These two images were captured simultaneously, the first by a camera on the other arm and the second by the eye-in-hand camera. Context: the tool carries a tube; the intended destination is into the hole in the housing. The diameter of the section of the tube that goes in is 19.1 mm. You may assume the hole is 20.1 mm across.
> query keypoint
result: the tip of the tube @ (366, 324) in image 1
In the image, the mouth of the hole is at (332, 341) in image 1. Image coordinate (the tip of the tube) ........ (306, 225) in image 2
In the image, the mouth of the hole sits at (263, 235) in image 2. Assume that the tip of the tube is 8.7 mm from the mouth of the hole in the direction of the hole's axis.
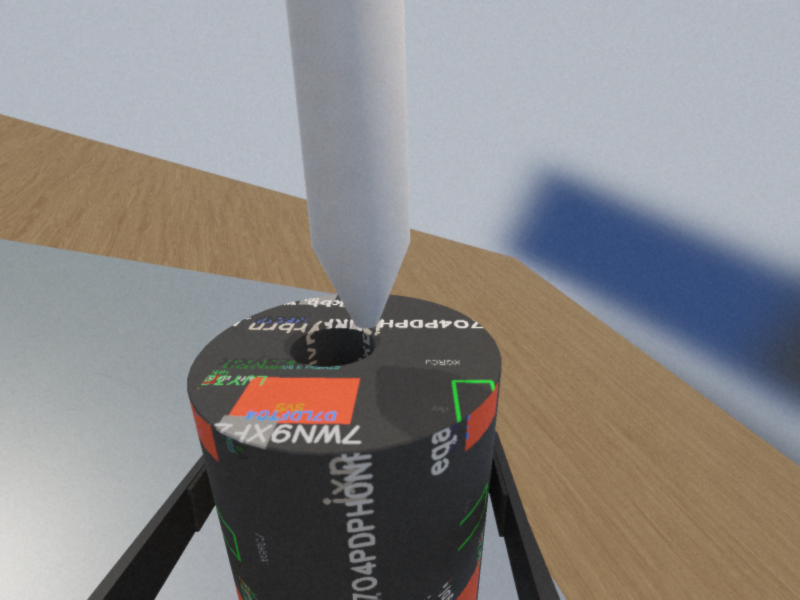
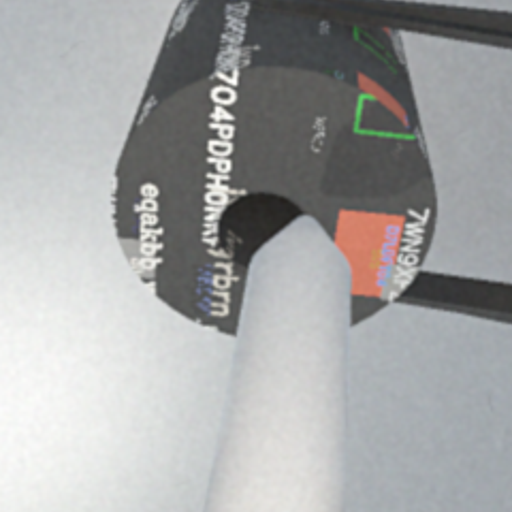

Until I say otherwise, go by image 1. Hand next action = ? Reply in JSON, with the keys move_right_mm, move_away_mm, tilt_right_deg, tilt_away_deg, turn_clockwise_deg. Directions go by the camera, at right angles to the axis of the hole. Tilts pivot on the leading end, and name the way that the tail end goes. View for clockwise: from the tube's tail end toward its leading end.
{"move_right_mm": -7.6, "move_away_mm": 9.7, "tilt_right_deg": 1, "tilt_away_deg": -3, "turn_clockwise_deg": 0}
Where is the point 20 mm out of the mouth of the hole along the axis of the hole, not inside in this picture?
(326, 260)
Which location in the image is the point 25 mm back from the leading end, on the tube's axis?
(358, 201)
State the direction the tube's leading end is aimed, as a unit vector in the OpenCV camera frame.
[0.03, 0.94, 0.34]
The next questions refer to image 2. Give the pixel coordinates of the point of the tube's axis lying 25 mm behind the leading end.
(297, 303)
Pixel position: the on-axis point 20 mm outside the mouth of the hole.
(258, 292)
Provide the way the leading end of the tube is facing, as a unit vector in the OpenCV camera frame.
[-0.01, -0.58, 0.82]
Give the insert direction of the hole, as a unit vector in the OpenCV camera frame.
[-0.06, -0.56, 0.83]
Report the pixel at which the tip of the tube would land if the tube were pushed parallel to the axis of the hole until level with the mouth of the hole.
(306, 203)
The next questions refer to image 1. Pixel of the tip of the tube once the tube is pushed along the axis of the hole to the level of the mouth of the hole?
(368, 360)
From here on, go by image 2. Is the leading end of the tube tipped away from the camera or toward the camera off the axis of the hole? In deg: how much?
1° toward
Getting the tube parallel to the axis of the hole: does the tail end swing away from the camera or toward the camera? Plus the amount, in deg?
1° toward
